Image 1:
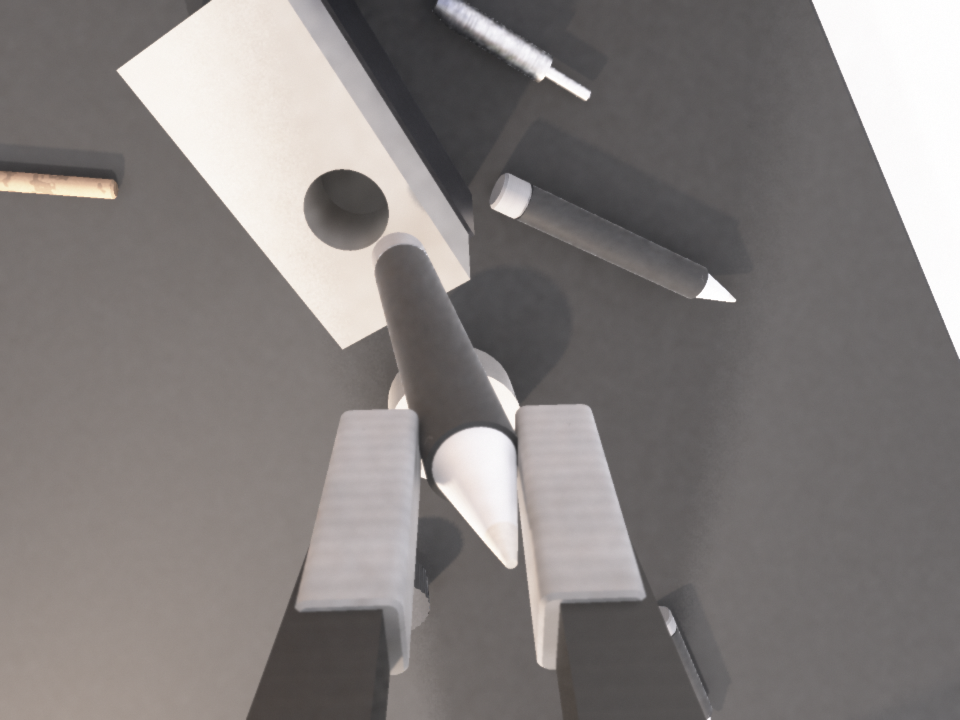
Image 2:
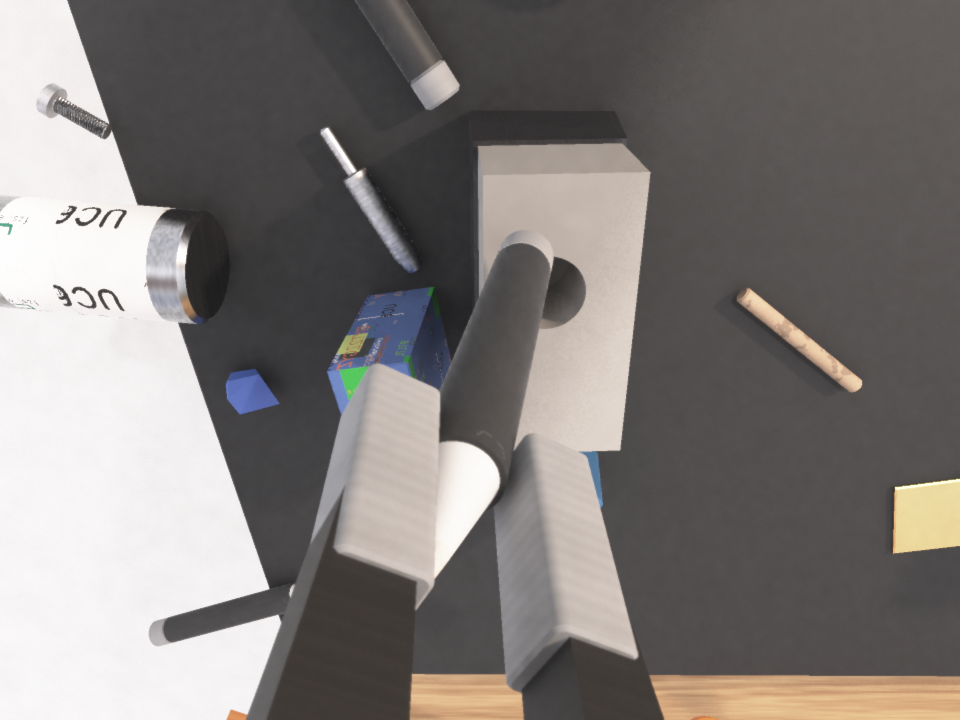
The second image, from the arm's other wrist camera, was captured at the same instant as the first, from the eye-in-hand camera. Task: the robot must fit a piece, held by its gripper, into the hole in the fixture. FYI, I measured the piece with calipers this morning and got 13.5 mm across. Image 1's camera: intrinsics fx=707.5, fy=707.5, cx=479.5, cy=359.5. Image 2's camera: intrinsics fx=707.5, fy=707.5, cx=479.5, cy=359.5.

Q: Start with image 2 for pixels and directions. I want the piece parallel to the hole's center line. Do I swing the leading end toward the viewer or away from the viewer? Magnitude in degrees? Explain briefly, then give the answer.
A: Leading end at (526, 255)
50 mm back along its center line: (497, 347)
If it were straight, that would be at (553, 352)
The difference has a component of 18.4 px toward the viewer
At about 4.78 px/mm, that's 18.4 / 4.78 = 3.8 mm
Its tail end leans asin(3.8 / 50) = 4° that way, so its leading end points away from the viewer
So: Toward, 4°
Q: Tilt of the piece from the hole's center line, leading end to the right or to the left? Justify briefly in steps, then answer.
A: Leading end at (526, 255)
50 mm back along its center line: (497, 347)
If it were straight, that would be at (553, 352)
The difference has a component of 51.7 px to the left
At about 5.47 px/mm, that's 51.7 / 5.47 = 9.5 mm
Its tail end leans asin(9.5 / 50) = 11° that way, so its leading end points to the right
So: Right
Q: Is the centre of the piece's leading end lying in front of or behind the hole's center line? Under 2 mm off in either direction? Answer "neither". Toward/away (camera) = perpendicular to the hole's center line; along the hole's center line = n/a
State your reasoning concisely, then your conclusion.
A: Image 2: leading end at (526, 255), hole at (546, 293)
Image 1: leading end at (398, 257), hole at (346, 211)
Let g be the gap along the axis, d the offset away from image 2's camera, and s the offset to the right in image 2
s ≈ -2.2 mm
In image 2 it looks -10.5 mm out along the axis: 0.42 g + 0.91 d + 0.01 s = -10.5
In image 1 it looks 5.7 mm out along the axis: 0.37 g - 0.29 d + 0.88 s = 5.7
Solving: g = 8.5 mm, d = -15.5 mm
So: In front
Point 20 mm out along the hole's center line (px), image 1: (334, 242)
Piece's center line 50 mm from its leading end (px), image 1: (430, 343)
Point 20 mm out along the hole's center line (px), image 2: (557, 327)
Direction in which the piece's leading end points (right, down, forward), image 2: [0.16, -0.47, 0.87]
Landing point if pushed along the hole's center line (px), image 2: (523, 243)
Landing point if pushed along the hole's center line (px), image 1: (400, 244)
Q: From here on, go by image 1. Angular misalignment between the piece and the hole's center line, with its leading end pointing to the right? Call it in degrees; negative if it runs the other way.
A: -9
